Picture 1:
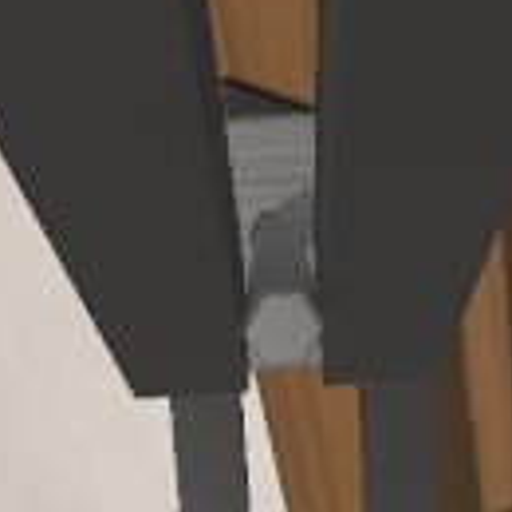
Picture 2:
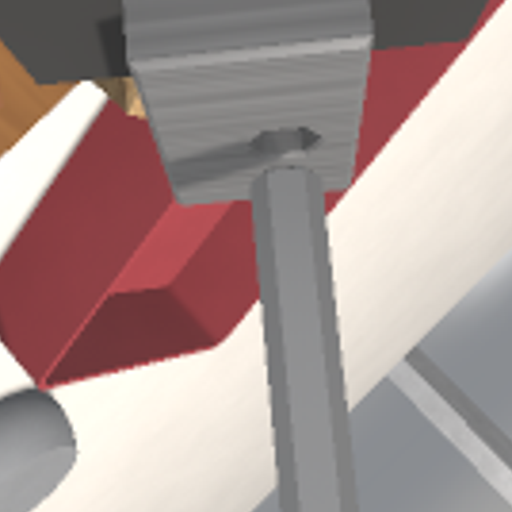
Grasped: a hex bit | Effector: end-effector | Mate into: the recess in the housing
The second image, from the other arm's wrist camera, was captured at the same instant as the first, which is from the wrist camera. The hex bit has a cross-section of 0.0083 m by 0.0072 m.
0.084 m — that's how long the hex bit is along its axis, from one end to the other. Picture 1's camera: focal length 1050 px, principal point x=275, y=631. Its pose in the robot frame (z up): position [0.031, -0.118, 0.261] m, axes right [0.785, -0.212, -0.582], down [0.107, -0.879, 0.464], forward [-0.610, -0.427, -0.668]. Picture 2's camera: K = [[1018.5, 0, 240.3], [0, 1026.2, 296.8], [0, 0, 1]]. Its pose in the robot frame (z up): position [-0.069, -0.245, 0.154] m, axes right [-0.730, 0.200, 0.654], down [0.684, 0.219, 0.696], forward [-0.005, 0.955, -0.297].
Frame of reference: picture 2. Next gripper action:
It's lined up and straight, so guide it straight in.
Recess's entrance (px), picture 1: x=275, y=236
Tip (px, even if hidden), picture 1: x=277, y=239
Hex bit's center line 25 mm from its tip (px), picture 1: x=278, y=256
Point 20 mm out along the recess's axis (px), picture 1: x=276, y=250
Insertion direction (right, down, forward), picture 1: [0.00, -0.44, 0.90]
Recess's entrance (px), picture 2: x=284, y=144
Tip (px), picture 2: x=285, y=176
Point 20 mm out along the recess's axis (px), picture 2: x=301, y=314
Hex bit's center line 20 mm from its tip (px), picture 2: x=302, y=349
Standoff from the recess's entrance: 3.9 mm
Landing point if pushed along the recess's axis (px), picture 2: x=281, y=144
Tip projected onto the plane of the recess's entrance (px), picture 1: x=277, y=236
